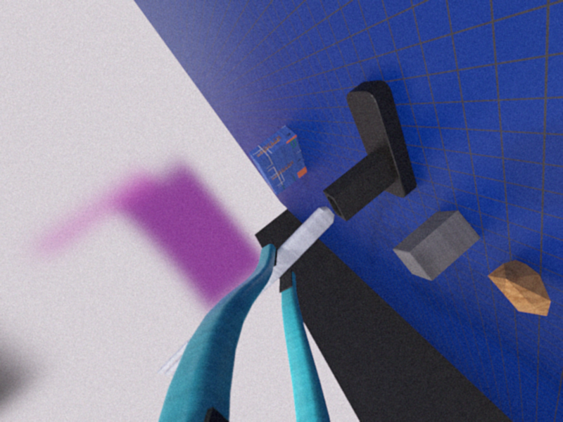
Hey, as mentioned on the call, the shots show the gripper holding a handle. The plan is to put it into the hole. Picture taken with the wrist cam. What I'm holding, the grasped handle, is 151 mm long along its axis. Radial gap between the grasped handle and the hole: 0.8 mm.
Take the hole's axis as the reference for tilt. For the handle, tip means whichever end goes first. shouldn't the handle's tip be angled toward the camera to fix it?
no
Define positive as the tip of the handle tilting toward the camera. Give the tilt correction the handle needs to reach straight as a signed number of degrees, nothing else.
-5
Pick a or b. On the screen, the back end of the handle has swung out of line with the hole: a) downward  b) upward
a
